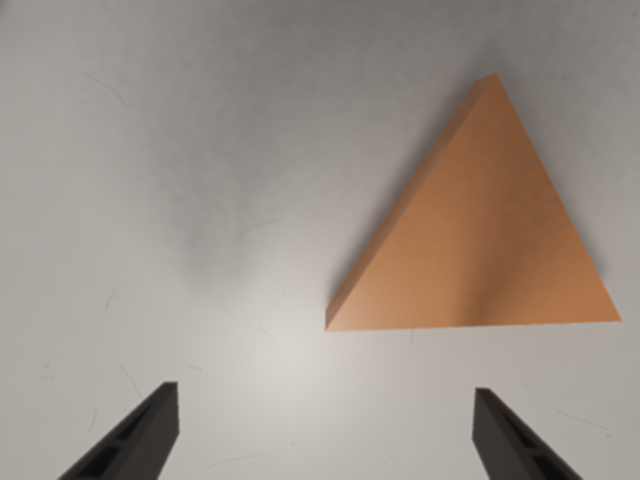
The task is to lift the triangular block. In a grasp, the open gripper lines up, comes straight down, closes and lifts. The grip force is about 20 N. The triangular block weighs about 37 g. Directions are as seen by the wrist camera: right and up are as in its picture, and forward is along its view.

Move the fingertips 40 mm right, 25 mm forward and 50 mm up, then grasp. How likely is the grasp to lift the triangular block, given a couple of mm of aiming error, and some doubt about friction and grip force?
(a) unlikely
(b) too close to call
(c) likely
b

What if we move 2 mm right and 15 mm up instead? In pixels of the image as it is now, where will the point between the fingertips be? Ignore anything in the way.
(332, 337)

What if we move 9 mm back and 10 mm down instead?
(326, 477)
